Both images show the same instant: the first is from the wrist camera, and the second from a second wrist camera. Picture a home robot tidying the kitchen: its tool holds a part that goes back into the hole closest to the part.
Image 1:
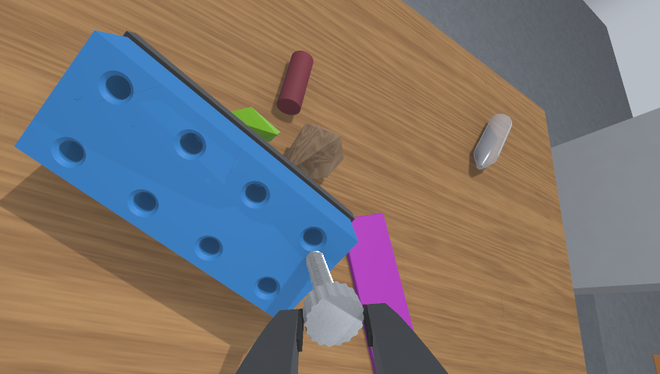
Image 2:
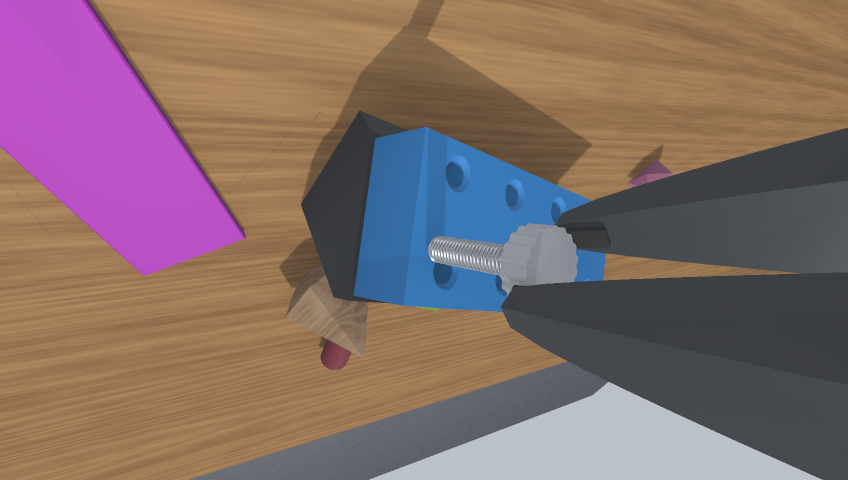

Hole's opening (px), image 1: [313, 239]
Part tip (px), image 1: [314, 258]
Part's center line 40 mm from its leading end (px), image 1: [330, 305]
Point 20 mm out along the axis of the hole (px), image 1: [315, 258]
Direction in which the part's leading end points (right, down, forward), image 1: [-0.20, -0.30, 0.93]
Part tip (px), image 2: [438, 249]
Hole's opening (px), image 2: [446, 271]
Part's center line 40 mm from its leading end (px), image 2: [525, 263]
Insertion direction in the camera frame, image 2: [-0.69, -0.03, 0.73]
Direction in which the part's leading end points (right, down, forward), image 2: [-0.62, -0.09, 0.78]
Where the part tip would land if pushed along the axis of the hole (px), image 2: [434, 249]
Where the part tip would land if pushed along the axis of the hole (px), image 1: [314, 257]
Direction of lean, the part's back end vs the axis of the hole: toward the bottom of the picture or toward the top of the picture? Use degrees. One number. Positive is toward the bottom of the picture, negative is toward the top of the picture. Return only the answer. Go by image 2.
+4.2
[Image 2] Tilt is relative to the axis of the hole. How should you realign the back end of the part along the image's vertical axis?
Tilt it up
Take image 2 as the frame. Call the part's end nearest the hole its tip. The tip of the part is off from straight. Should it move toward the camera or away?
toward
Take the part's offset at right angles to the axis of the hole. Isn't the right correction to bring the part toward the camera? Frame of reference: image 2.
No
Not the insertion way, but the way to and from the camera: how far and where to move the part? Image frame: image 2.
7 mm farther from the camera
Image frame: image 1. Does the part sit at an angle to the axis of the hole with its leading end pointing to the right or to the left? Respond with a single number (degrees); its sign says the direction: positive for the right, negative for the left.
-6.2
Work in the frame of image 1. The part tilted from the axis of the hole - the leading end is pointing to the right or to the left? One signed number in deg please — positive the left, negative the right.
+6.2
